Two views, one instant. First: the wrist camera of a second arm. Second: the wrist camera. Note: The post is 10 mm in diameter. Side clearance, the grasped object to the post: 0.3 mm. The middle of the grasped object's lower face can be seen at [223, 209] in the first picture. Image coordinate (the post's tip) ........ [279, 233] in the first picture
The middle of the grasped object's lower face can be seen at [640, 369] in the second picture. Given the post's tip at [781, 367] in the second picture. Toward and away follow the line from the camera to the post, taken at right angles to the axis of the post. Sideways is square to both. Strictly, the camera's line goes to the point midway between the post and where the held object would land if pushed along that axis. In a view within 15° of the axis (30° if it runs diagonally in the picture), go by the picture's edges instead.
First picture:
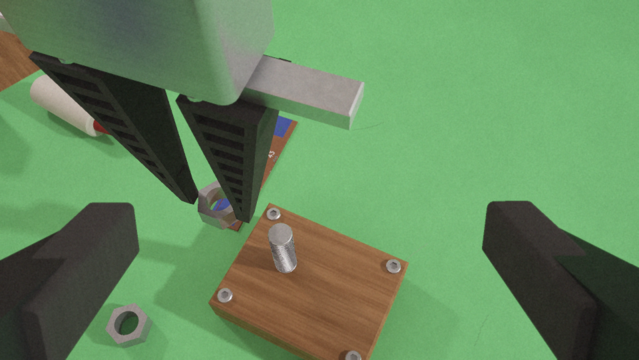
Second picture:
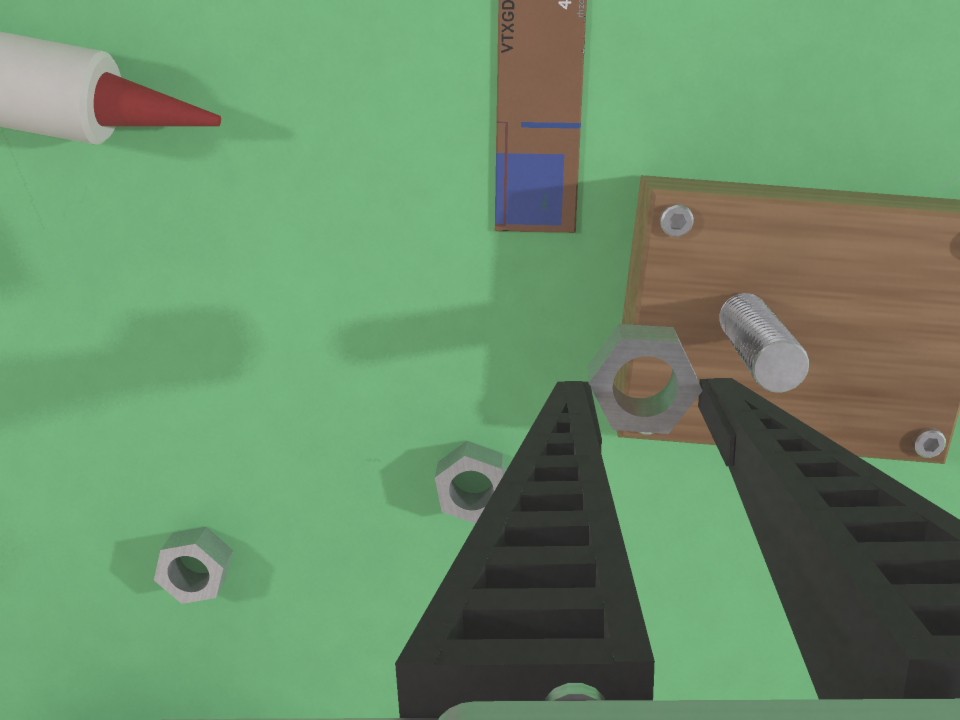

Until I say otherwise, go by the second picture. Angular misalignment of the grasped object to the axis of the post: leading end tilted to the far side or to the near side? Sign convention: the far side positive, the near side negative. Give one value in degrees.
2
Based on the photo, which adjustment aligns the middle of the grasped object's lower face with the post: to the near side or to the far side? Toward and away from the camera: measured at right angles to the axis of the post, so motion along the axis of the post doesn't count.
Far side
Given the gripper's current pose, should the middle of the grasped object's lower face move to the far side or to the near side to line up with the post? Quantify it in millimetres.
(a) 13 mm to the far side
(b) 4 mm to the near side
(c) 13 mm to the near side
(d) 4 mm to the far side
a
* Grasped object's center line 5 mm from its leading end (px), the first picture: [220, 203]
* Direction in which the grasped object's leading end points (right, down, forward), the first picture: [0.04, 0.55, 0.84]
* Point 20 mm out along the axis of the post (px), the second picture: [815, 414]
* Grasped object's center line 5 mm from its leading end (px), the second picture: [643, 379]
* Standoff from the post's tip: 3 mm
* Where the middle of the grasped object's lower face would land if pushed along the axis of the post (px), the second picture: [639, 364]
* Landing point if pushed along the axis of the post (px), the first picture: [224, 212]
